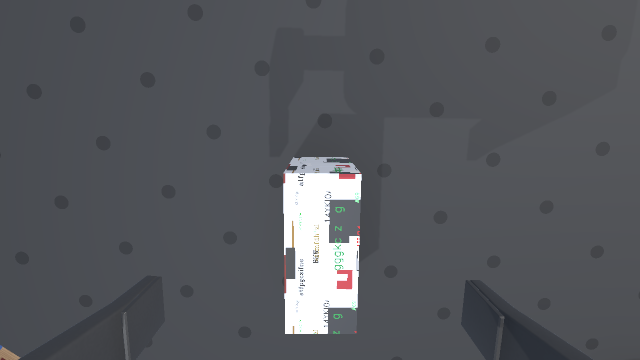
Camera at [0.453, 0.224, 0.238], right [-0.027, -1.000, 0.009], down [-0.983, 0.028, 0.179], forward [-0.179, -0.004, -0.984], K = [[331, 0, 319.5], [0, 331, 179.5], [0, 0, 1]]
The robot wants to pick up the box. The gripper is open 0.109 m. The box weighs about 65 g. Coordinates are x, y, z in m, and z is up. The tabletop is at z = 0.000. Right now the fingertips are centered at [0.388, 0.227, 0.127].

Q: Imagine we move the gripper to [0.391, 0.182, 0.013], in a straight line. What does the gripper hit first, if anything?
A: The box

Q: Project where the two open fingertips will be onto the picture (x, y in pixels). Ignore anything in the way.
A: [301, 206] and [456, 209]

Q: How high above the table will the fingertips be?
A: 0.013 m
